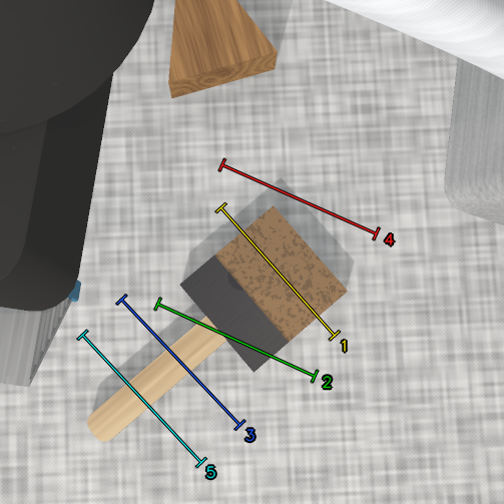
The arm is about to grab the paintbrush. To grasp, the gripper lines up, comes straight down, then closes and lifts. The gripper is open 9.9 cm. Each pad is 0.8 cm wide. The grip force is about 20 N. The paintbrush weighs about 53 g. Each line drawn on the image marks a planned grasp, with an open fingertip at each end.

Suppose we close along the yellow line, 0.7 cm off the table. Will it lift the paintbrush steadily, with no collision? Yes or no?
Yes
